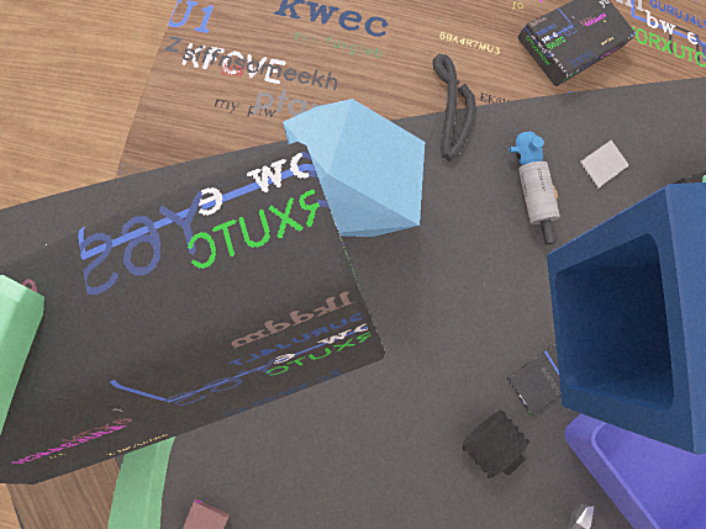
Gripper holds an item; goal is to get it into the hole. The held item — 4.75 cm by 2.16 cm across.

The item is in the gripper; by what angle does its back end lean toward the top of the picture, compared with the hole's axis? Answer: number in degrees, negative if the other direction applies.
-16.6
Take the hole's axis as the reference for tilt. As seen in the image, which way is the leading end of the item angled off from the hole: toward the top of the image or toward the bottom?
top
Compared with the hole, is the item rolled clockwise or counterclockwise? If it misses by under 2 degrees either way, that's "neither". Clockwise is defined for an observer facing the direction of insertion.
counterclockwise
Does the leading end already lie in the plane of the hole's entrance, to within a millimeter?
no
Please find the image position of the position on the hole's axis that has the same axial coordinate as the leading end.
[358, 351]
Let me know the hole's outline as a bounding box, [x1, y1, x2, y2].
[553, 229, 675, 414]
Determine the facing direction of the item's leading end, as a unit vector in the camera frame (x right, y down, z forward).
[0.91, -0.35, 0.21]
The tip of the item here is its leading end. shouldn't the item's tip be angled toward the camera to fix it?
yes
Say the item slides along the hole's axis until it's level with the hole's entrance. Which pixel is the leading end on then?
[590, 249]
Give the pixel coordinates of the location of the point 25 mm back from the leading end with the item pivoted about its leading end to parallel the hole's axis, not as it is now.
[195, 279]
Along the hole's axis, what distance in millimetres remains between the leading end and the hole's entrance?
38 mm
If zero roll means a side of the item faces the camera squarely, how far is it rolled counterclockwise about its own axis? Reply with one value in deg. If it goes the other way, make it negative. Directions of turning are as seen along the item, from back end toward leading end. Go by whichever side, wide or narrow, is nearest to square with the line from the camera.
19.4
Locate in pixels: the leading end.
[352, 268]
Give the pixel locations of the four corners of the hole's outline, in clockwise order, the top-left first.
[553, 273], [655, 229], [675, 414], [565, 387]
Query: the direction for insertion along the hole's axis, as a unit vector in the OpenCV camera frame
[0.99, -0.07, 0.15]
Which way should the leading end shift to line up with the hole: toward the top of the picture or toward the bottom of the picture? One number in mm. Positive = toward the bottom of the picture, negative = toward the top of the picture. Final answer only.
13
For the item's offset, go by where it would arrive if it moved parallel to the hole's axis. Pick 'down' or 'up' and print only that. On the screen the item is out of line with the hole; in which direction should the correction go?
down
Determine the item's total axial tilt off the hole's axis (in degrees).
16.7
